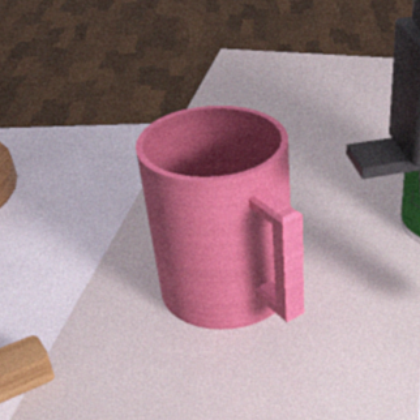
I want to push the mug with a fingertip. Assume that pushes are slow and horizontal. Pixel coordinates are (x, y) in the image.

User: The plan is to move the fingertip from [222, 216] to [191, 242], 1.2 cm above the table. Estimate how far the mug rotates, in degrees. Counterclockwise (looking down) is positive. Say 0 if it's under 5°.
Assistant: 21
